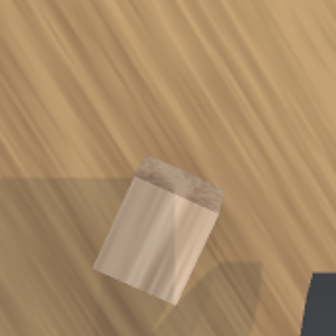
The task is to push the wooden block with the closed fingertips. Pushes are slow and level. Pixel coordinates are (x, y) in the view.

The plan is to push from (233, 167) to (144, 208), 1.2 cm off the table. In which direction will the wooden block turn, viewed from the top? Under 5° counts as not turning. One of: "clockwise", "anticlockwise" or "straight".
anticlockwise
